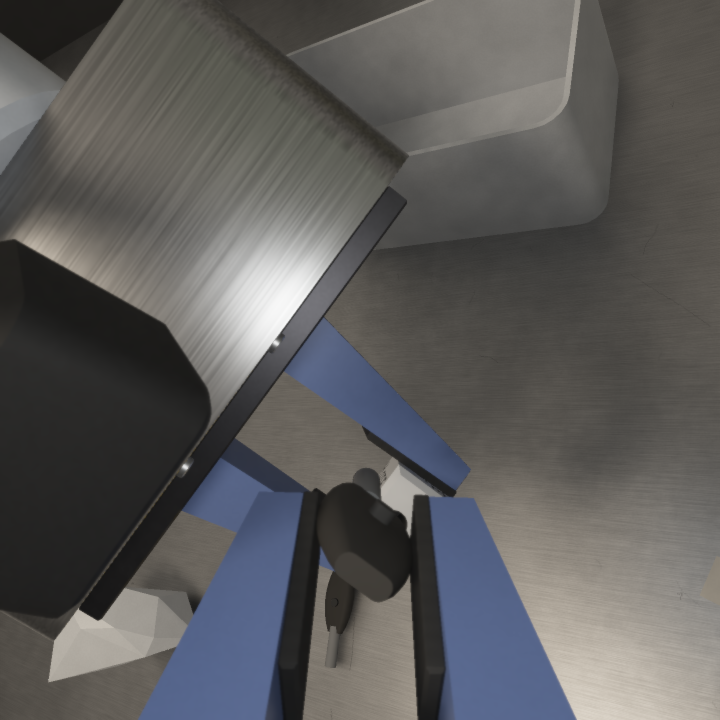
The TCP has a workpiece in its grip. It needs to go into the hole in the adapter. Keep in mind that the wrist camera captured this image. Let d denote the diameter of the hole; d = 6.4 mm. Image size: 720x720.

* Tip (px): [366, 481]
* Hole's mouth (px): [392, 524]
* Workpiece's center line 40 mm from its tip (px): [364, 553]
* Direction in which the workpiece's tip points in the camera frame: [0.01, -0.03, 1.00]
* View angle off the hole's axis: 18°
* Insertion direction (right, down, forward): [0.01, -0.03, 1.00]
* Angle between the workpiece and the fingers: 29°
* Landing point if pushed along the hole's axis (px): [366, 462]

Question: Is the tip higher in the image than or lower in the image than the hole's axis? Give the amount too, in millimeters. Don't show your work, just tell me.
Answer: Higher, 15 mm

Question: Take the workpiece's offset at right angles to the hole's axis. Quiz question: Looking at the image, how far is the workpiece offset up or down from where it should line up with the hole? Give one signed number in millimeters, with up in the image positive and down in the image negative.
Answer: +15 mm

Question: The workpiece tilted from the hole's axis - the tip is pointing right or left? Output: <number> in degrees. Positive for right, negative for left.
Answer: 0

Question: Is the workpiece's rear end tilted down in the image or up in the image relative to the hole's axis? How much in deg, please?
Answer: 0°
